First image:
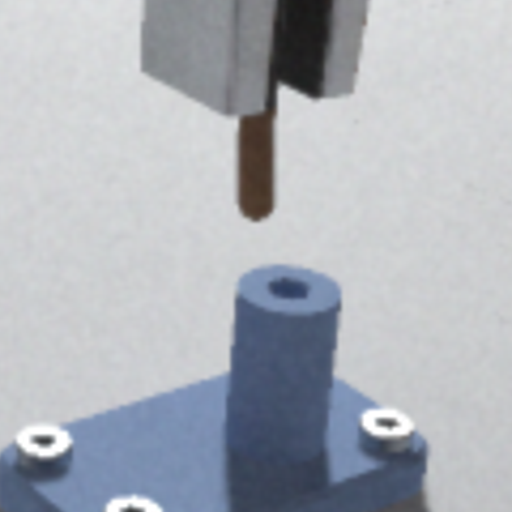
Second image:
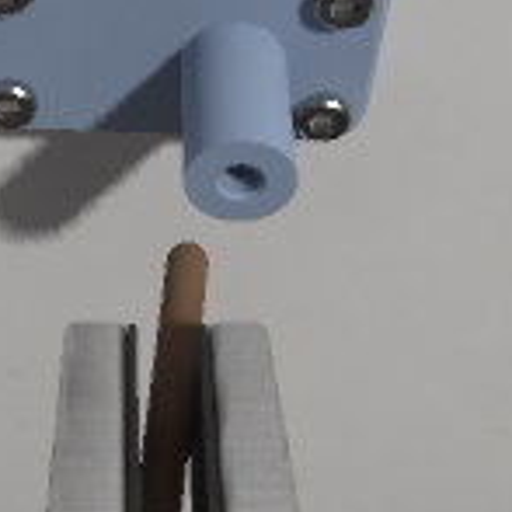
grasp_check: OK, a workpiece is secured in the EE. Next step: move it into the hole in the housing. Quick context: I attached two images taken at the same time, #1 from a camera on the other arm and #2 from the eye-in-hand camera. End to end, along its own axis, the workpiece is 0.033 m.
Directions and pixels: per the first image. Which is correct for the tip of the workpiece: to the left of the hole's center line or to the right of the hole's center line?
Left
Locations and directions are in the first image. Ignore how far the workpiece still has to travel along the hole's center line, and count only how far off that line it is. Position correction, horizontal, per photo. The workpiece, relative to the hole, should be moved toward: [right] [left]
Right
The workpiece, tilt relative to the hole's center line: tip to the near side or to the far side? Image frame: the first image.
Far side
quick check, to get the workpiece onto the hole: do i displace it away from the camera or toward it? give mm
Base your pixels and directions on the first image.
away from the camera, 3 mm
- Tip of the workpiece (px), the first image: (256, 218)
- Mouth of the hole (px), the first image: (289, 288)
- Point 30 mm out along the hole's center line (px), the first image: (313, 44)
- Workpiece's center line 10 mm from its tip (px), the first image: (256, 138)
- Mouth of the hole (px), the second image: (240, 182)
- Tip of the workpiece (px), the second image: (189, 247)
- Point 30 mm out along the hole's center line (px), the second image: (252, 413)
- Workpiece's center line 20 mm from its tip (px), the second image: (170, 408)
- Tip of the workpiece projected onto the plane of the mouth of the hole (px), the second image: (187, 177)
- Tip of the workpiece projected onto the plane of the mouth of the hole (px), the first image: (249, 298)
